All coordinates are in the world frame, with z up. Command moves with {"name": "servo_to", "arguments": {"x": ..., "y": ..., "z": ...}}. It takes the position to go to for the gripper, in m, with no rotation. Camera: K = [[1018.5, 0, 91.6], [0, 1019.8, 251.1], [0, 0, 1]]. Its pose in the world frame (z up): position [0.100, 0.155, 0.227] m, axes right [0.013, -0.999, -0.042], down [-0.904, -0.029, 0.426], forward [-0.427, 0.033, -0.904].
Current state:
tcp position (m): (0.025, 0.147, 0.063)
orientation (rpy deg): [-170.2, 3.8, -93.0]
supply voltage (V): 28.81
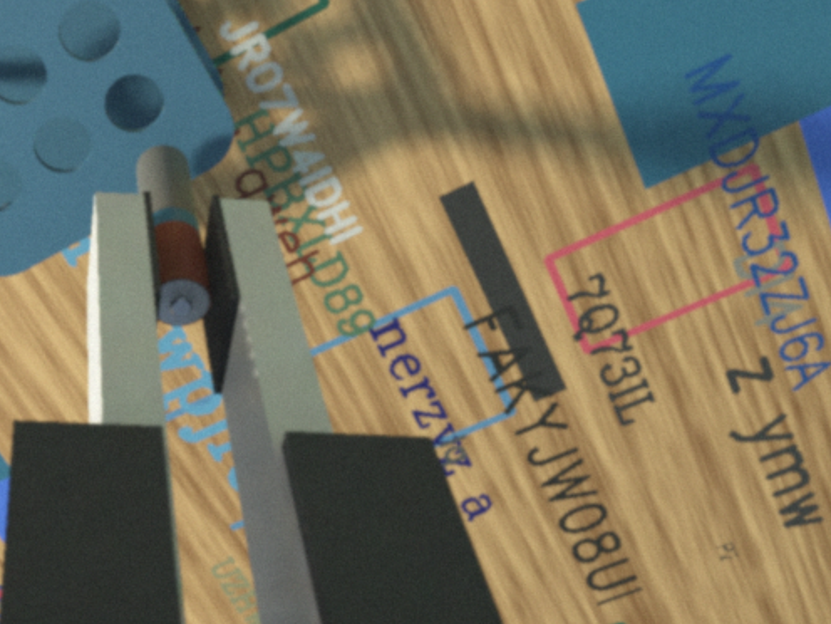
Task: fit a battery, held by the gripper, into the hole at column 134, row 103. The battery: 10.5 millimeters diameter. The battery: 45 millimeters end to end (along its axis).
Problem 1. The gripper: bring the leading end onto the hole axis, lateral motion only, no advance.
{"name": "servo_to", "arguments": {"x": 0.036, "y": 0.153, "z": 0.063}}

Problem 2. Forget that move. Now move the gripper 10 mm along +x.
{"name": "servo_to", "arguments": {"x": 0.035, "y": 0.147, "z": 0.063}}
